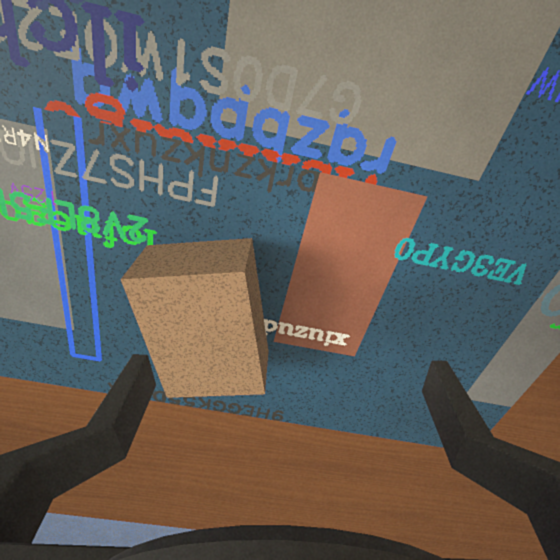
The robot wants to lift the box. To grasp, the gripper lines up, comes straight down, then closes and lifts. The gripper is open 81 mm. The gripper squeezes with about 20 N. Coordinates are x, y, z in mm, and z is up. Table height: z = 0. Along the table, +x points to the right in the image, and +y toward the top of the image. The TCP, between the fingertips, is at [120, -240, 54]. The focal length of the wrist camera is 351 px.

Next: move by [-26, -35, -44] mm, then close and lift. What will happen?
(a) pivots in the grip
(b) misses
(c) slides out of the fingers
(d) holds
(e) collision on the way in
d

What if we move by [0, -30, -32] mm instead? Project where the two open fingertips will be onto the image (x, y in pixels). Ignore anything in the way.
[191, 363] and [385, 368]

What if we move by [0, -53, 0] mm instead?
[179, 469] and [394, 475]

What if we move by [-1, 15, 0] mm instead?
[138, 332] and [435, 338]

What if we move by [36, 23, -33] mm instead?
[276, 251] and [518, 255]

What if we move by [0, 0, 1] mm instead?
[151, 373] and [427, 379]
